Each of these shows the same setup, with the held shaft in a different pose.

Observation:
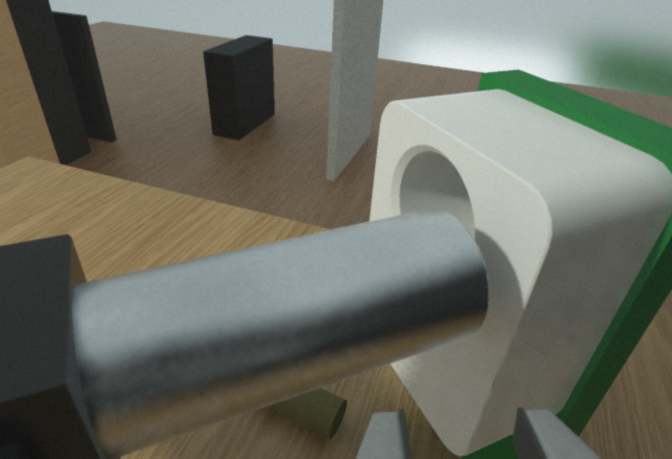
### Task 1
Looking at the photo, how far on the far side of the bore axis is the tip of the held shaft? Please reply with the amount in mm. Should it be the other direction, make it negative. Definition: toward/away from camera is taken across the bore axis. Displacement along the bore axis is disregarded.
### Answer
-17.3

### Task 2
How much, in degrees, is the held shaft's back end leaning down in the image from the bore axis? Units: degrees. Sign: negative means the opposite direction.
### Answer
0
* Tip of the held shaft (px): [448, 271]
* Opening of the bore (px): [427, 215]
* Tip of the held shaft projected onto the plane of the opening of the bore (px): [479, 262]

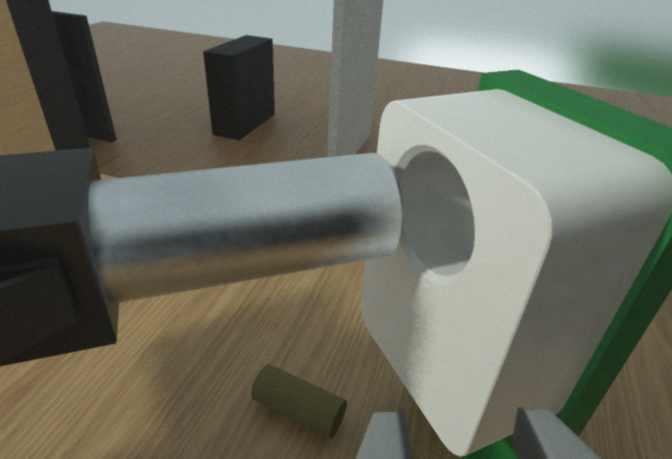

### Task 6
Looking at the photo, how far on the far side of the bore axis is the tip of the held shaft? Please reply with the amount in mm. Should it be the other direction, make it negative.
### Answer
11.1

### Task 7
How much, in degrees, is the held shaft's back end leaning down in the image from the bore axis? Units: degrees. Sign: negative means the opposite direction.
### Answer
-4
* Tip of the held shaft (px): [382, 204]
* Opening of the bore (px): [427, 215]
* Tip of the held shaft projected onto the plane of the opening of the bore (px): [403, 200]

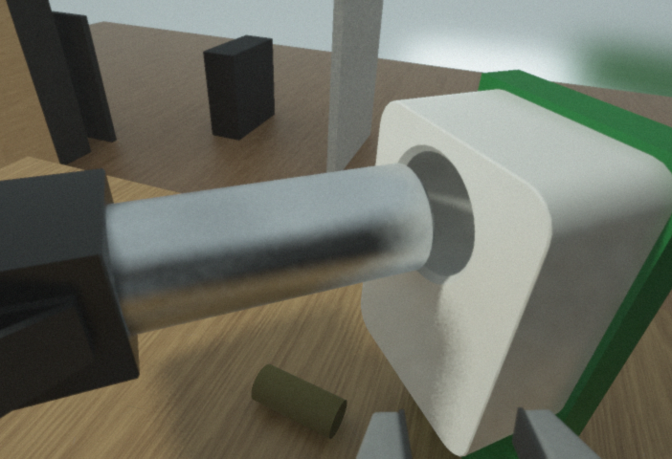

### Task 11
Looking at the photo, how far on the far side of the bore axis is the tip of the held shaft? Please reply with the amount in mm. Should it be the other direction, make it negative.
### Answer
3.9

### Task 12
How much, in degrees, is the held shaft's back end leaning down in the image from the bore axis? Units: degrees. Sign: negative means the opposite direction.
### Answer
-2
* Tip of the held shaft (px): [407, 216]
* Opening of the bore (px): [427, 215]
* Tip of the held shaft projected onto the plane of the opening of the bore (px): [419, 213]

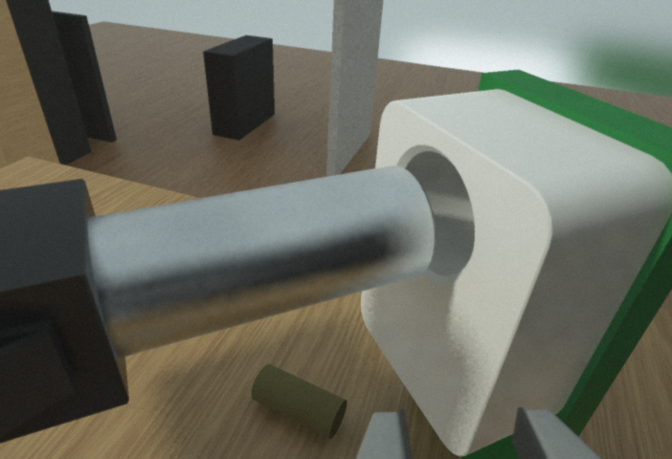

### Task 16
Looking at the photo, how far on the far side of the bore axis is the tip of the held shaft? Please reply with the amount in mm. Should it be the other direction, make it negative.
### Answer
0.0

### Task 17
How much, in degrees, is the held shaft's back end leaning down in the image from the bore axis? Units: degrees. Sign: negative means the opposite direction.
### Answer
0
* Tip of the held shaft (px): [406, 220]
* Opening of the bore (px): [427, 215]
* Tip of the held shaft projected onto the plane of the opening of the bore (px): [427, 215]

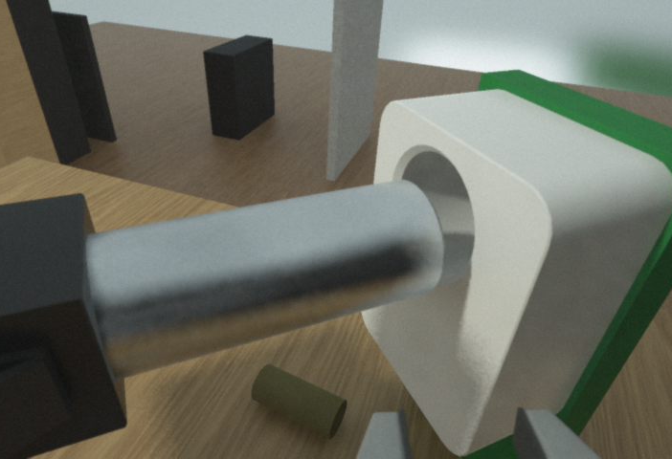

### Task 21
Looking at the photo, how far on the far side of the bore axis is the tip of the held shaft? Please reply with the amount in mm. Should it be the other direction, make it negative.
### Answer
-3.3

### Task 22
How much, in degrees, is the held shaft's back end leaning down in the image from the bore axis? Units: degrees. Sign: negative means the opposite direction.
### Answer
-1
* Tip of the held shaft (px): [413, 235]
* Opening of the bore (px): [427, 215]
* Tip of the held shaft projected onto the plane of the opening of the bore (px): [437, 230]

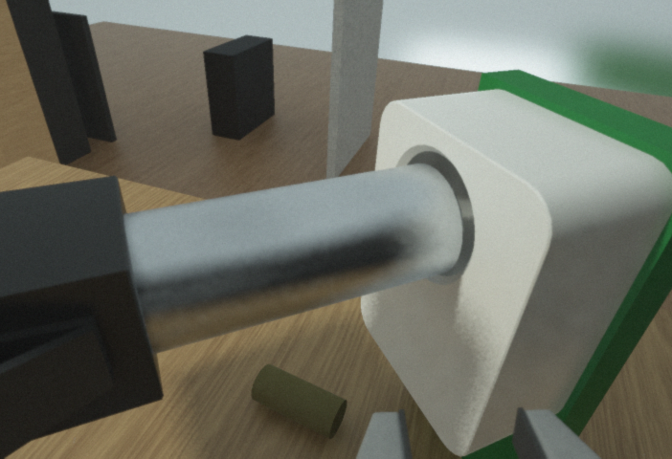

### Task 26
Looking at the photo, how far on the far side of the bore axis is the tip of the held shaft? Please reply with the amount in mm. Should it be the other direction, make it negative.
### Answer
-2.0

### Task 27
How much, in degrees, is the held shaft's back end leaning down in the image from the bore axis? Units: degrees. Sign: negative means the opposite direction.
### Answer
0
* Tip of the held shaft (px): [431, 218]
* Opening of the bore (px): [427, 215]
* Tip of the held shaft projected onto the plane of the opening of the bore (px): [431, 218]
